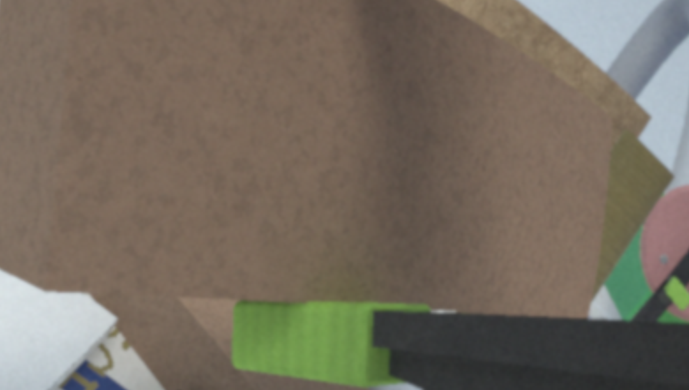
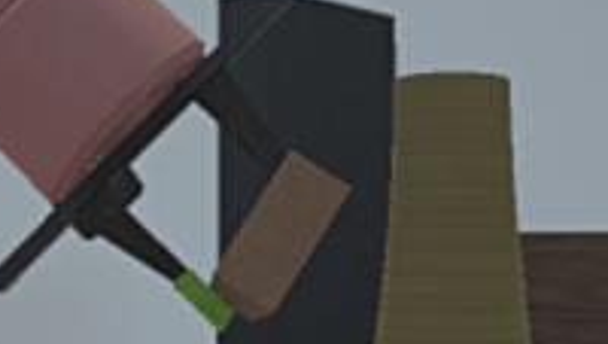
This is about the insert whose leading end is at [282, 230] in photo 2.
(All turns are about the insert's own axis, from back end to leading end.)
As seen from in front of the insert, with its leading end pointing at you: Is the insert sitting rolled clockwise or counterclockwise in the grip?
counterclockwise
